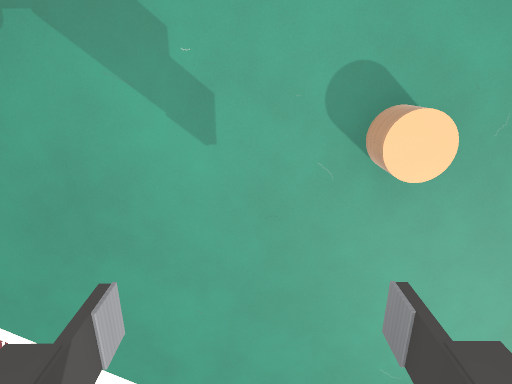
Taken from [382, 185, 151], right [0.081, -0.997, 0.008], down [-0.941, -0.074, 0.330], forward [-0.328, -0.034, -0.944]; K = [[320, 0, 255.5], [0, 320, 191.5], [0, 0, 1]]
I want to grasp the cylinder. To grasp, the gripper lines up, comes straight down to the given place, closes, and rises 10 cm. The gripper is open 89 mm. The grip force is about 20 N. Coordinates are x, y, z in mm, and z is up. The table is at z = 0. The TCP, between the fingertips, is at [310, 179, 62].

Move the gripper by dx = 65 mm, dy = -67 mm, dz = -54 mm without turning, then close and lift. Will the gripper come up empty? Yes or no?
No

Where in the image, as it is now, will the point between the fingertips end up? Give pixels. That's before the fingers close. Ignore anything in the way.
[417, 111]

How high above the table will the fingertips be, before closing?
9 mm
